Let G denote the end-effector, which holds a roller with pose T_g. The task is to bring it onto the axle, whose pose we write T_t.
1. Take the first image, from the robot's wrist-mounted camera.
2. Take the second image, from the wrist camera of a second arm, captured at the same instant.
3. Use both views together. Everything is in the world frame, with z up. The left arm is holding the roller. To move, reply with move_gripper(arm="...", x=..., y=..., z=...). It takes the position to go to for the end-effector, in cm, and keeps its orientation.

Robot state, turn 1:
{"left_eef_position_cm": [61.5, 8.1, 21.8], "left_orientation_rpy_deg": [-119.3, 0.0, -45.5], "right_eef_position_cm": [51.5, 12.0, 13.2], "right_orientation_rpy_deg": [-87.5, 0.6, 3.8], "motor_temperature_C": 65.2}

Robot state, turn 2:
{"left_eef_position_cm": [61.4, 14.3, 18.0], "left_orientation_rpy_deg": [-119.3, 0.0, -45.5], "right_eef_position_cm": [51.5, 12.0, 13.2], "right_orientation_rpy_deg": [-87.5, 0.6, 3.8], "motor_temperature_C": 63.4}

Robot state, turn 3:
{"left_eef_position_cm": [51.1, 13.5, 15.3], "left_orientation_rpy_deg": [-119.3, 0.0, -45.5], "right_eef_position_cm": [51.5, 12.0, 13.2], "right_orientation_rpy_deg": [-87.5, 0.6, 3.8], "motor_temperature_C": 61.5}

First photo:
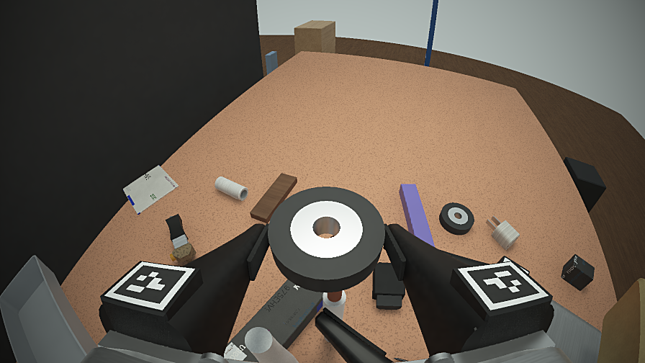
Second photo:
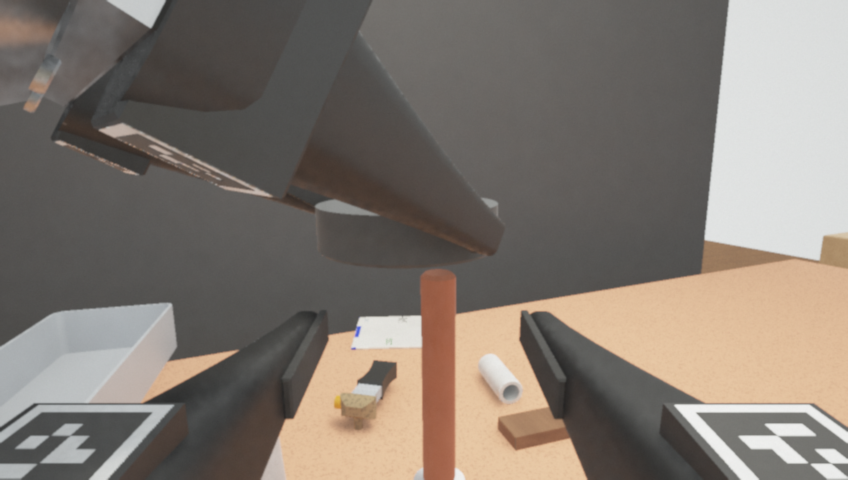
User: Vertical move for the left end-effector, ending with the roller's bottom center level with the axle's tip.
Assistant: move_gripper(arm="left", x=51.1, y=13.5, z=14.6)
